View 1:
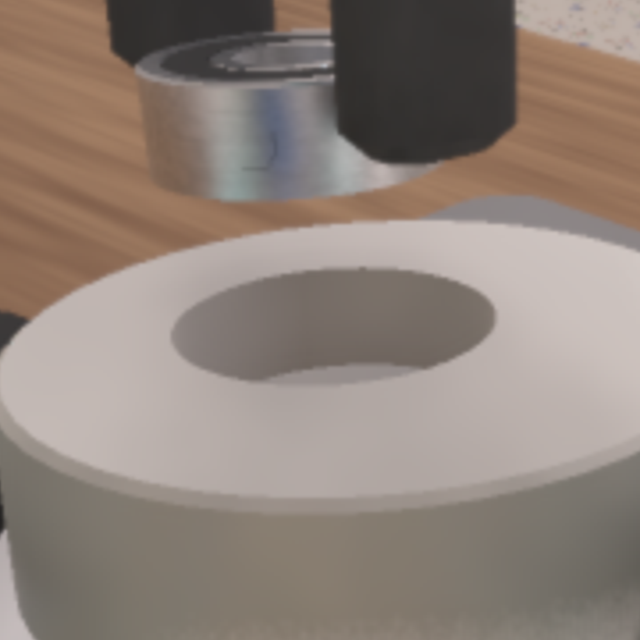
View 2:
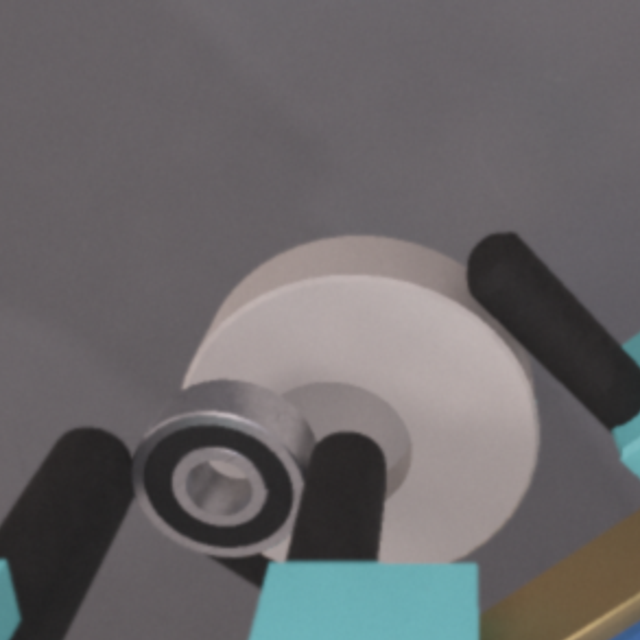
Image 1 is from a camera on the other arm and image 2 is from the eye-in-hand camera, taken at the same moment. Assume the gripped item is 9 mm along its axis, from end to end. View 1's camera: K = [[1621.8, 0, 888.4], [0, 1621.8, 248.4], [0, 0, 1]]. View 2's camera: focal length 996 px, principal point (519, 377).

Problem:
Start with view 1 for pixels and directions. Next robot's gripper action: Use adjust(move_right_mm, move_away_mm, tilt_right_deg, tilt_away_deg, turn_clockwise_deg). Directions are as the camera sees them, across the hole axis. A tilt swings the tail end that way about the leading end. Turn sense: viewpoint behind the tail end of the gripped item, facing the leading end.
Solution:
adjust(1.9, -12.9, 2, -3, 0)
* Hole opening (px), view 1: (338, 321)
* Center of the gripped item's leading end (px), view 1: (302, 162)
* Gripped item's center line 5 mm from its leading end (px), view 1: (296, 101)
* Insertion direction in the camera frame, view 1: [-0.06, 0.94, 0.34]
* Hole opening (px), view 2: (332, 451)
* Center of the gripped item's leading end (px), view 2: (236, 452)
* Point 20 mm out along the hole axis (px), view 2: (315, 533)
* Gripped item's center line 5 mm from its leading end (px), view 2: (226, 472)
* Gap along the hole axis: 8.8 mm
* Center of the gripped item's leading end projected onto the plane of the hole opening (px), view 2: (248, 419)
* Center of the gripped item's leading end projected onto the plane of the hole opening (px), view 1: (309, 264)
